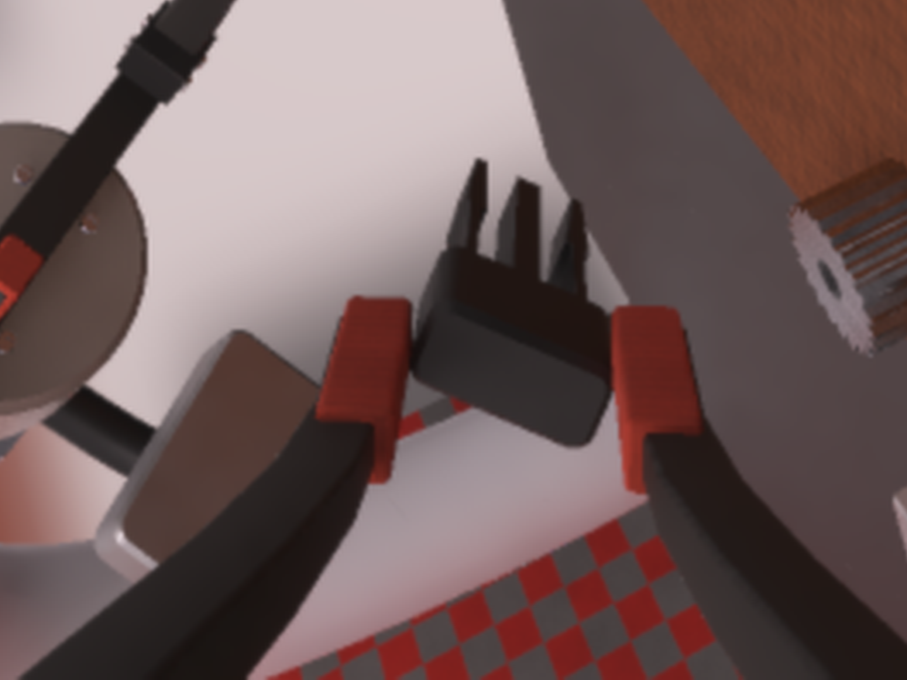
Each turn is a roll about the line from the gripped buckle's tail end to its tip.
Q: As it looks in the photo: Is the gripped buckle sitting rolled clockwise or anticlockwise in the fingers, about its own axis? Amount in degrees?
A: 22° clockwise
